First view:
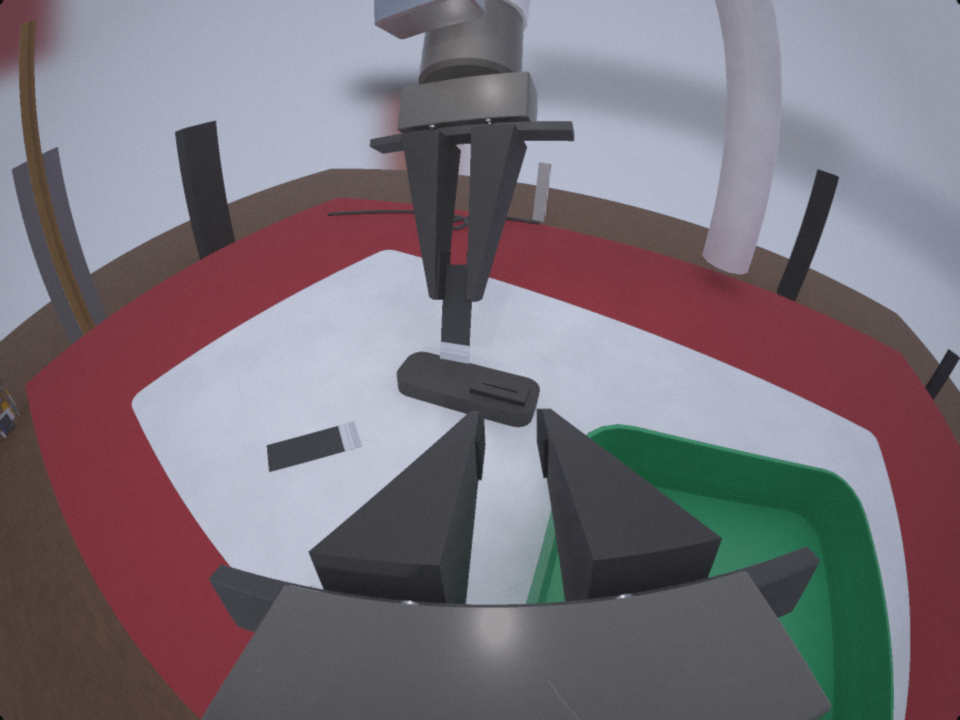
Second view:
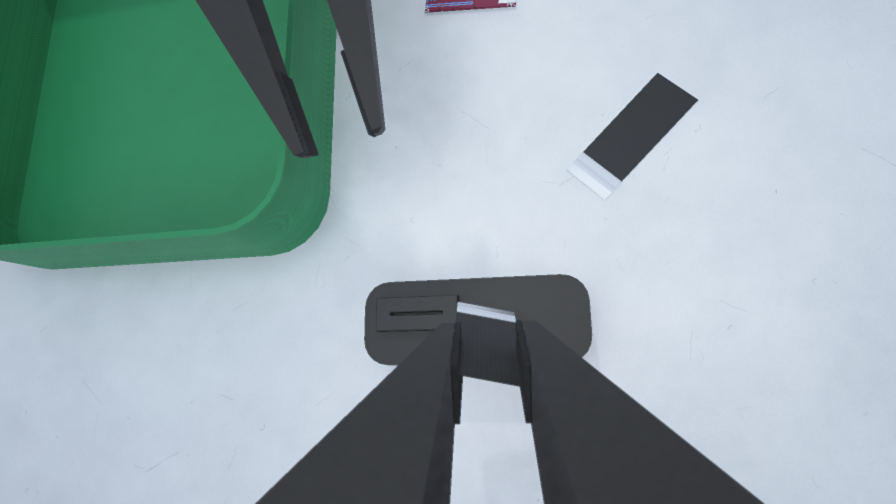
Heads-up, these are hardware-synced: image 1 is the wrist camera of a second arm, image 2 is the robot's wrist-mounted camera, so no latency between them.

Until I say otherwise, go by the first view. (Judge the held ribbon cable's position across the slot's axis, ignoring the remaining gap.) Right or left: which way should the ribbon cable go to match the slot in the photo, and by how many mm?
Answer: Right, 28 mm

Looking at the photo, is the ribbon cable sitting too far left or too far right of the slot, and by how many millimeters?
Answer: Too far left, 28 mm

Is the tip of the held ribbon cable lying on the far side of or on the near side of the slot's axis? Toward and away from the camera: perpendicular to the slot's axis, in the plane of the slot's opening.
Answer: Far side

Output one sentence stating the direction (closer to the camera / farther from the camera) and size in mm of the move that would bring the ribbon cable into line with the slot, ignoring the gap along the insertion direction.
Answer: Move it 8 mm closer to the camera.

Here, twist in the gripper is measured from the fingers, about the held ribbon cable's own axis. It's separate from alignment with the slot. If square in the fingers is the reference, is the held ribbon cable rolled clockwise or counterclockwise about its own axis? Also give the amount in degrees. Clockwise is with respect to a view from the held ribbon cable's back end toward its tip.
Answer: Clockwise, 13 degrees

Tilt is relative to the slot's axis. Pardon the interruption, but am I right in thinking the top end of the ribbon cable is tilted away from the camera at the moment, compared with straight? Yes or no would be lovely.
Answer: Yes

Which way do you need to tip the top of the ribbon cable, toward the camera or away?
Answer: toward

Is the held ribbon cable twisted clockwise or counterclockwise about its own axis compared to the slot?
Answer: Clockwise

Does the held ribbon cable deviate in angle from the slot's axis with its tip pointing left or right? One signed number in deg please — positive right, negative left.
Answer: 0
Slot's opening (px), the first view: [500, 387]
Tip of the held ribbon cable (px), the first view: [454, 360]
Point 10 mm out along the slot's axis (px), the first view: [501, 374]
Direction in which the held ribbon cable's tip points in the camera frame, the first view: [-0.06, 0.98, 0.20]
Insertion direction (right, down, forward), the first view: [-0.05, 0.78, 0.62]
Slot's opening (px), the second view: [415, 313]
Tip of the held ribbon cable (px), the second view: [485, 307]
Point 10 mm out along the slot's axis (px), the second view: [408, 310]
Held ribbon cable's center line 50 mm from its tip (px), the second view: [488, 370]
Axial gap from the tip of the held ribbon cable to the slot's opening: 11 mm
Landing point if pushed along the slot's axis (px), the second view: [490, 310]
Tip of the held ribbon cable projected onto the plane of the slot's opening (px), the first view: [453, 375]

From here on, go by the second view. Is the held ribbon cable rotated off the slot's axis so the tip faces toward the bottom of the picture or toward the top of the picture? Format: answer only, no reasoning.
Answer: Up

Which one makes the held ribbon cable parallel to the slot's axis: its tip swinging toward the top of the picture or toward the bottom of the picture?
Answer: Down
